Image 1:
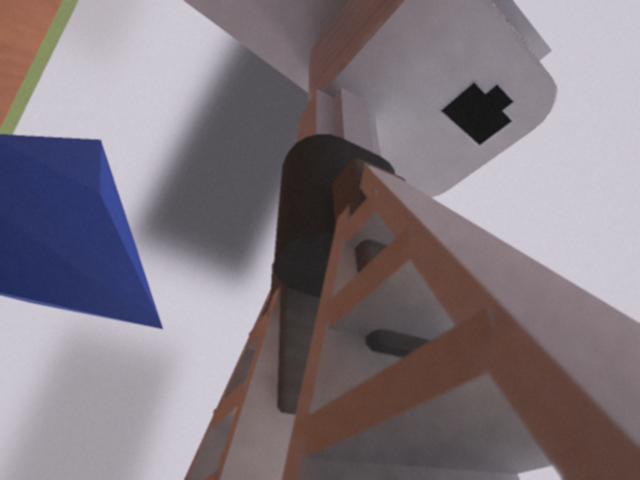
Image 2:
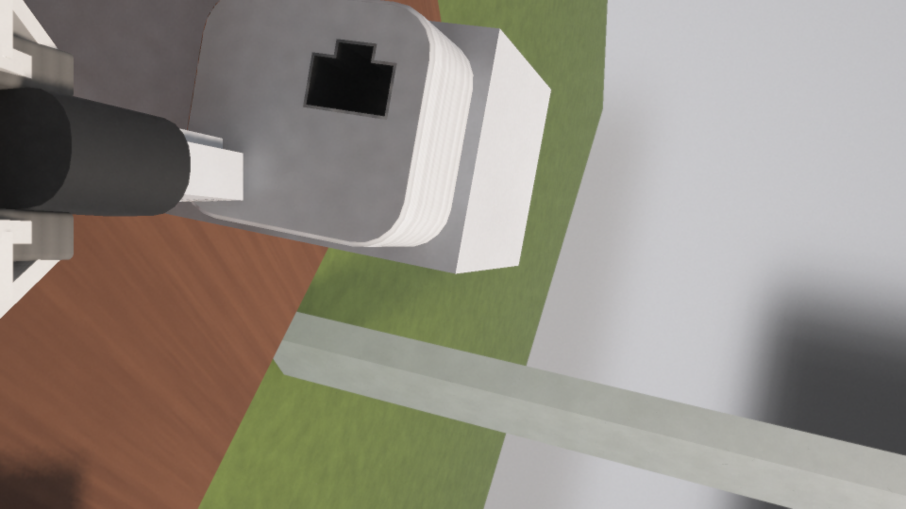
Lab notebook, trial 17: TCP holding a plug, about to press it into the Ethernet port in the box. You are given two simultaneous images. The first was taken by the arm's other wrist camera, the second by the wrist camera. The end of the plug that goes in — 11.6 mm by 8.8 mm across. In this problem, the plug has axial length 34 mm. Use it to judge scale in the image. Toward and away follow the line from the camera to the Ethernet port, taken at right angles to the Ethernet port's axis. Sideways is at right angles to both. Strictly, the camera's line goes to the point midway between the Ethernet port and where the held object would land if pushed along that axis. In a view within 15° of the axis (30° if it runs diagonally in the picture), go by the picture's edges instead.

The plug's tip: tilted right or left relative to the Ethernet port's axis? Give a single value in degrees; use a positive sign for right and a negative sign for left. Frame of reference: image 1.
1

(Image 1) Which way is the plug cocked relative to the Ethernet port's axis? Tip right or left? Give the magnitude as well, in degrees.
Right, 1°

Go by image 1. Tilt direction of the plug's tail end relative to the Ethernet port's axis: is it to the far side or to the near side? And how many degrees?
Near side, 1°

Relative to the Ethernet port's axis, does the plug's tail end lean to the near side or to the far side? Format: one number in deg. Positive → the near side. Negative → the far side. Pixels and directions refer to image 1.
1

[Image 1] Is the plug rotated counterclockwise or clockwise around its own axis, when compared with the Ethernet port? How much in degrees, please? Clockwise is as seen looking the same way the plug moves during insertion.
Counterclockwise, 11°

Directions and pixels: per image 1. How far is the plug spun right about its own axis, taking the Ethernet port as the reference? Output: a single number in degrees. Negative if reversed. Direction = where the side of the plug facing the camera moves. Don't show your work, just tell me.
-11

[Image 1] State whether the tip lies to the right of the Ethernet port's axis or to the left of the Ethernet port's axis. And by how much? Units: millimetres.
Left, 22.9 mm

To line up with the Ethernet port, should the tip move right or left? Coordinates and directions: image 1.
Right

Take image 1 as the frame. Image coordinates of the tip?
(336, 118)

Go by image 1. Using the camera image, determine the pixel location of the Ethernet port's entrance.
(476, 115)

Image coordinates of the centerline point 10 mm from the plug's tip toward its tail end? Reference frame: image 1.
(338, 153)

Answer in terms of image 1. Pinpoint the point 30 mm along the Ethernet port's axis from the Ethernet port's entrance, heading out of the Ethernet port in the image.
(540, 247)

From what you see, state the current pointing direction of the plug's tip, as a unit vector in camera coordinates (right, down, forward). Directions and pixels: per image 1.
[0.00, -0.75, 0.66]

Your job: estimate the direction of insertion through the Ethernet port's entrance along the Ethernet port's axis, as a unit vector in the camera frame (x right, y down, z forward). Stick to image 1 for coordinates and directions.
[-0.02, -0.76, 0.65]

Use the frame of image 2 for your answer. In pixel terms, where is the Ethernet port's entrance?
(349, 85)

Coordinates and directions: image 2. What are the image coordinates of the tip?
(208, 177)

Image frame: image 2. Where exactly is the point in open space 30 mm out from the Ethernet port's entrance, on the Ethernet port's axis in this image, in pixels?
(220, 23)

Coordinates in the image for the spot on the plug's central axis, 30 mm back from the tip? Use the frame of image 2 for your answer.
(33, 153)

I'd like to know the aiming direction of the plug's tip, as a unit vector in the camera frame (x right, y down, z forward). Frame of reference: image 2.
[0.30, 0.01, 0.95]

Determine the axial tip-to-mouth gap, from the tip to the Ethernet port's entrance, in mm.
0.3 mm

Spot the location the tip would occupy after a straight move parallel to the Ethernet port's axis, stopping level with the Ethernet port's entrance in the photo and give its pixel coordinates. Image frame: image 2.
(209, 178)

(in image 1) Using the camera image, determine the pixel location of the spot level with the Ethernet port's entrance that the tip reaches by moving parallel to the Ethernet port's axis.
(336, 117)
